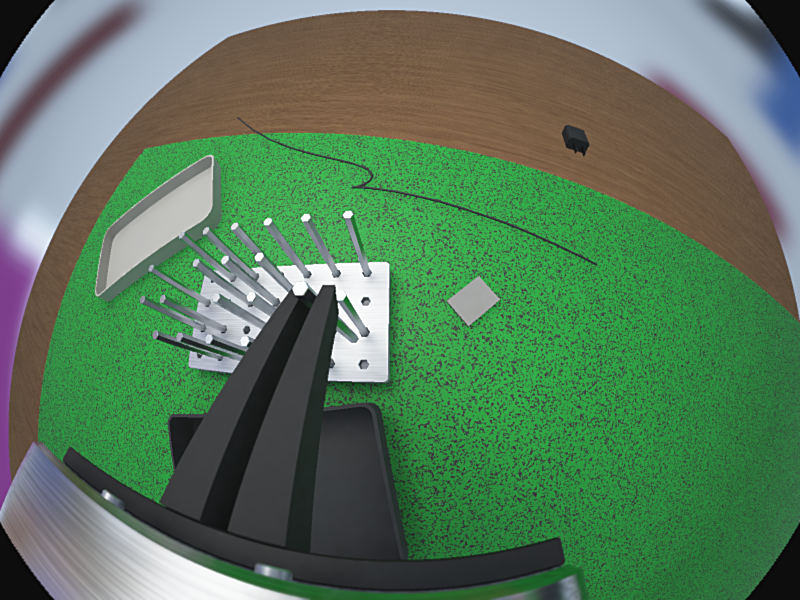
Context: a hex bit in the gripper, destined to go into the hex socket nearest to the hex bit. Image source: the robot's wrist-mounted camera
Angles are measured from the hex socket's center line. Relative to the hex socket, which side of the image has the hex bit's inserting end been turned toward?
Right
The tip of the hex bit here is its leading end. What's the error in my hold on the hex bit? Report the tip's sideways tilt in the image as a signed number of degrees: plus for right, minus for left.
2°
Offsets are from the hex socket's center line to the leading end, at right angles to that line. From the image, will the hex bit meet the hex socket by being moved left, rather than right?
No
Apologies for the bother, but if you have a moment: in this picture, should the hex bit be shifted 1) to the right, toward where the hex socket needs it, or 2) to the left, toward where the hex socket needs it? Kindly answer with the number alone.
1
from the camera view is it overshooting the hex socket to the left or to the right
to the left
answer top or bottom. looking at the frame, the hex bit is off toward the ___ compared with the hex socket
top
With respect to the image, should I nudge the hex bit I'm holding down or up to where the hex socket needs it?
down
